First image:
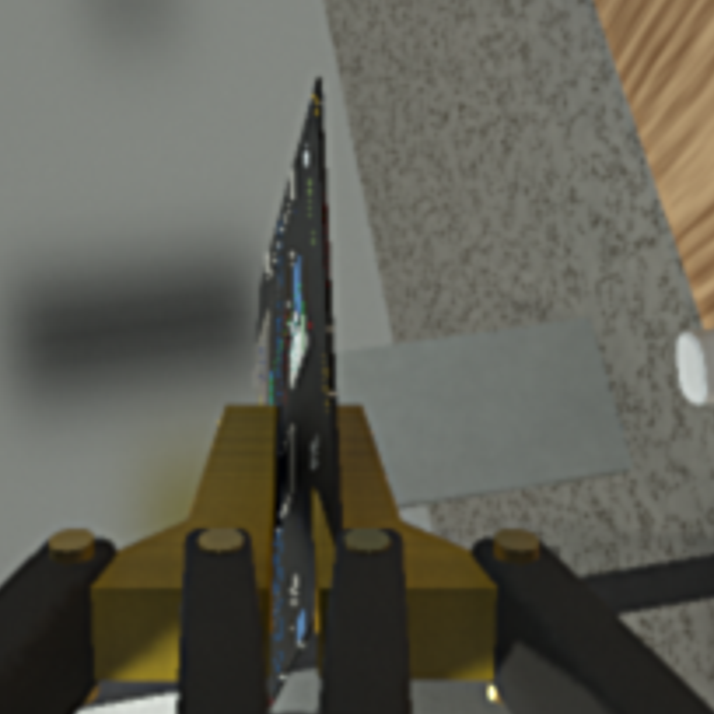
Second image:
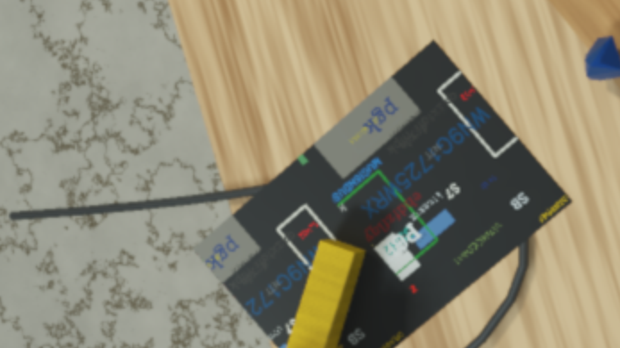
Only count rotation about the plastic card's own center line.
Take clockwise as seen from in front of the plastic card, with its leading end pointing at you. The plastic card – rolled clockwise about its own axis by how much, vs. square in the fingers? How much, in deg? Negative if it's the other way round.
-12
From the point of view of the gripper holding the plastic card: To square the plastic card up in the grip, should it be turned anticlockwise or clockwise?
Anticlockwise
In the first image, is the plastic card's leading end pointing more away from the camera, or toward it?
Away
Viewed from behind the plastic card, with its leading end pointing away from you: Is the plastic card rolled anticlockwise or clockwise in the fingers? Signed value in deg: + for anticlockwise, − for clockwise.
-12
